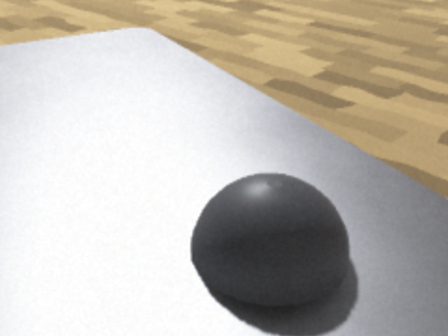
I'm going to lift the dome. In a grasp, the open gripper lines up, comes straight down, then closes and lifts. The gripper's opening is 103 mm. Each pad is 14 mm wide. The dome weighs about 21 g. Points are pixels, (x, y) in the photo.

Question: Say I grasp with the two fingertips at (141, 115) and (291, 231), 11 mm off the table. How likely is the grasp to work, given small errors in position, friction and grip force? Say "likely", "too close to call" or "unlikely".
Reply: unlikely
